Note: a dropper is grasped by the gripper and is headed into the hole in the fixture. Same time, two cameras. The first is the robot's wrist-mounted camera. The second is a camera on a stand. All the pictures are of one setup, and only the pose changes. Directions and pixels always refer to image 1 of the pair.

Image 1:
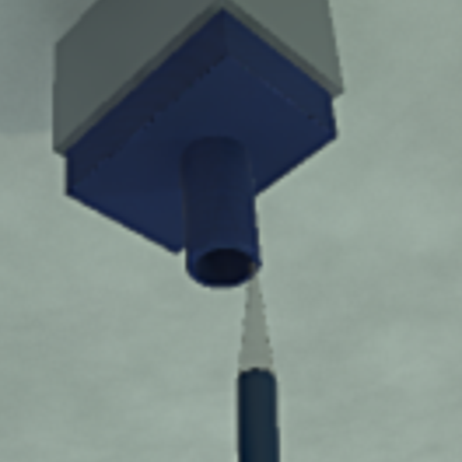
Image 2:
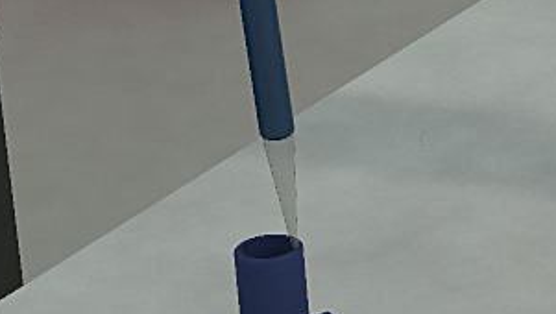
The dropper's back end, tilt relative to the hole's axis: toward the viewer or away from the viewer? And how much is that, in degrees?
0°

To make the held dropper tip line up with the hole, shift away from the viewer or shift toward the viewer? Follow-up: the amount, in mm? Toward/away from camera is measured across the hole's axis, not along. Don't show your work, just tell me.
0 mm
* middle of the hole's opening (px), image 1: (223, 267)
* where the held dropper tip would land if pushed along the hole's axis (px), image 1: (253, 263)

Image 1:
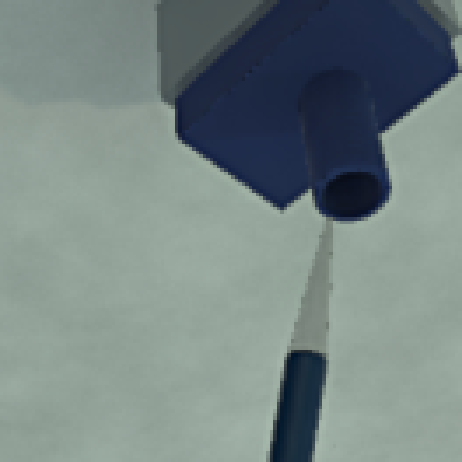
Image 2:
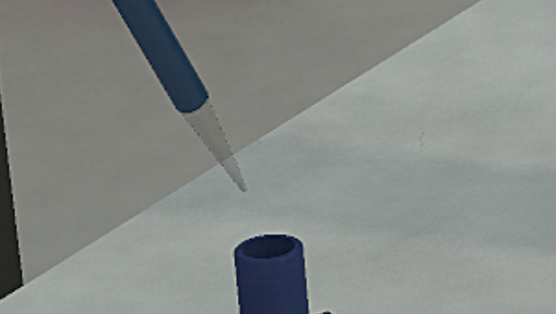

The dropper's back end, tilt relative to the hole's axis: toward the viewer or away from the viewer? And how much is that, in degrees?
away, 17°

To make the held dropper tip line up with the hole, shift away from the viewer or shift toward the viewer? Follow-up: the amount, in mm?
away, 7 mm
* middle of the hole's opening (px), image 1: (352, 194)
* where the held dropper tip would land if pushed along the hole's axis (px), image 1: (322, 176)

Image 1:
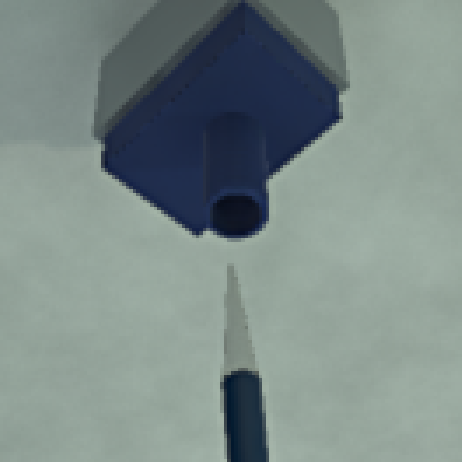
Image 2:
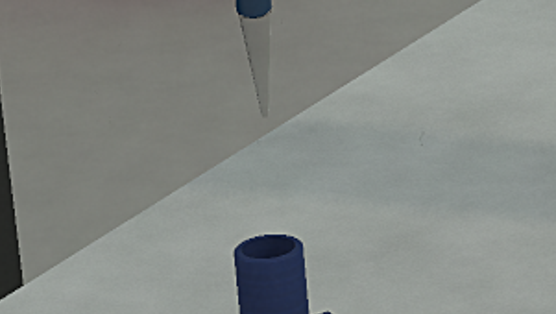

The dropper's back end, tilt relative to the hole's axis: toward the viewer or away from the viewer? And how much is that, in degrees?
away, 9°

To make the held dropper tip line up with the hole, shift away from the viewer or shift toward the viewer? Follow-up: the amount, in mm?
away, 10 mm
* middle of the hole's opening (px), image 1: (236, 214)
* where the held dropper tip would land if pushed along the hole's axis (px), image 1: (229, 180)

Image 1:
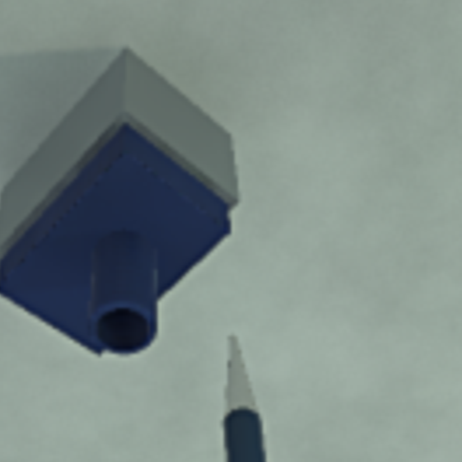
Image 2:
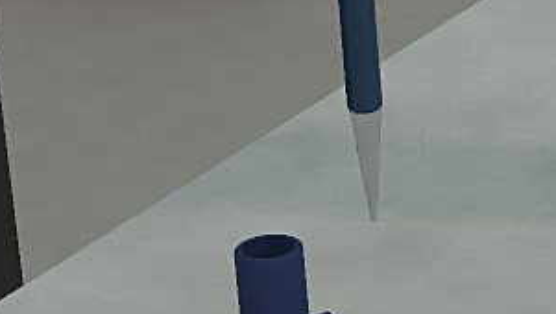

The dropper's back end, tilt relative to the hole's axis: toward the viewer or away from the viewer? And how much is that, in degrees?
0°

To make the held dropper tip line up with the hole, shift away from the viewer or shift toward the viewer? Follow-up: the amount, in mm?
away, 3 mm
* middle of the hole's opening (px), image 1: (123, 329)
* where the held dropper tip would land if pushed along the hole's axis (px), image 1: (231, 317)

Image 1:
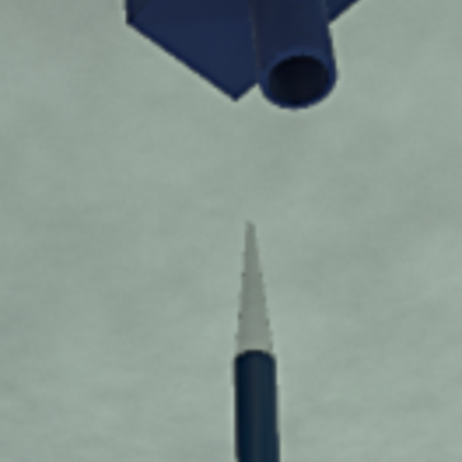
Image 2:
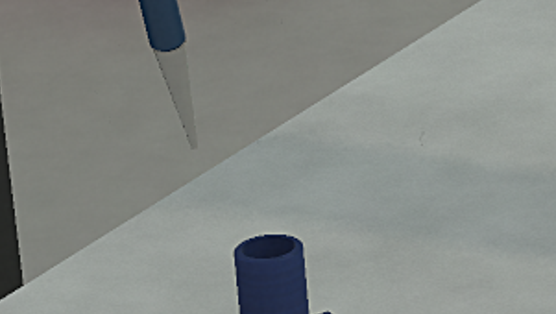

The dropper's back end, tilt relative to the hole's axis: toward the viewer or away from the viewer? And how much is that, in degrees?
away, 12°

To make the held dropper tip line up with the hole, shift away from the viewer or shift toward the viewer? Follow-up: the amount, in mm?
toward, 8 mm
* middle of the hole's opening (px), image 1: (298, 80)
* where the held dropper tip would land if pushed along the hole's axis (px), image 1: (239, 118)

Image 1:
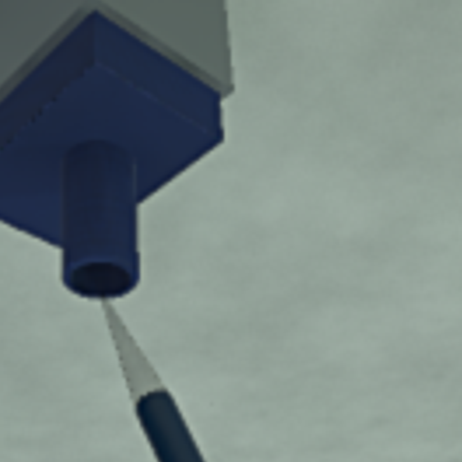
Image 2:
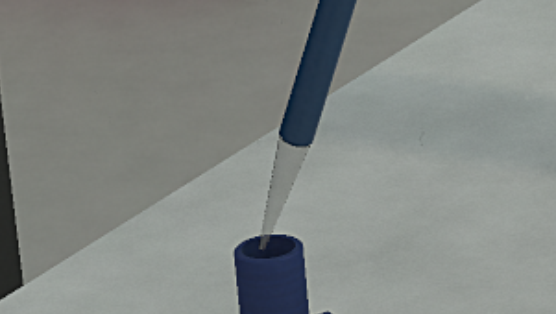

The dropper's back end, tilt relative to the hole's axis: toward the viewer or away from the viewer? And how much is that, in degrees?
toward, 8°

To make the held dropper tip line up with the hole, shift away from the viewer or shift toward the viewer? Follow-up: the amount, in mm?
toward, 4 mm
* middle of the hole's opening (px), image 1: (100, 279)
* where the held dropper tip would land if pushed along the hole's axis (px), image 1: (103, 291)
